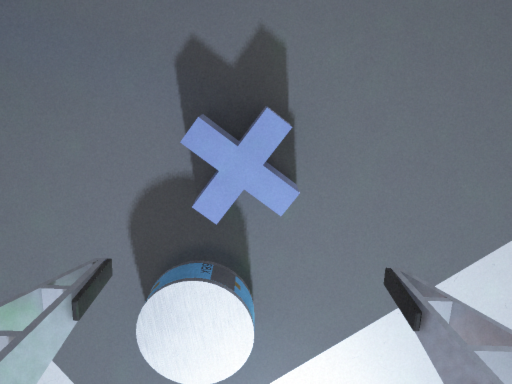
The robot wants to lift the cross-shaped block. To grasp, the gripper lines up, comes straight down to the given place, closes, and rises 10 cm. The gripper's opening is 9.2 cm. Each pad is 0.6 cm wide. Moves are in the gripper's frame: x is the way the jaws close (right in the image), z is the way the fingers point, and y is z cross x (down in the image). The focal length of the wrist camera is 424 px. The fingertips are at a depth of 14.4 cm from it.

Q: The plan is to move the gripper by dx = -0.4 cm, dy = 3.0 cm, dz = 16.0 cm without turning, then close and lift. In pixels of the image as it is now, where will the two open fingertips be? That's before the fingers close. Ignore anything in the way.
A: [181, 210] and [308, 215]

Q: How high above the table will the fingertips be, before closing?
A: 1.3 cm

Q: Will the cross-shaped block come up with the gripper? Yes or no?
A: No

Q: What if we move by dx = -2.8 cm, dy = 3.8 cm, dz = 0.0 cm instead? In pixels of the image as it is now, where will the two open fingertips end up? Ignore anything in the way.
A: [40, 360] and [296, 368]

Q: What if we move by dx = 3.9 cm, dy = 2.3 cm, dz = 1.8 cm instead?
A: [229, 304] and [462, 312]

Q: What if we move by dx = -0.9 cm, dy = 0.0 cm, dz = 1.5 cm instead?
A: [101, 249] and [348, 257]

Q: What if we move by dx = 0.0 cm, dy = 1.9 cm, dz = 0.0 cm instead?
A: [115, 317] and [378, 325]

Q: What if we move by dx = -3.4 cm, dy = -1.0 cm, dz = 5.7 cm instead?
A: [78, 192] and [277, 199]

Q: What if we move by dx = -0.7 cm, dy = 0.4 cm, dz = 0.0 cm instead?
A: [93, 277] and [363, 286]
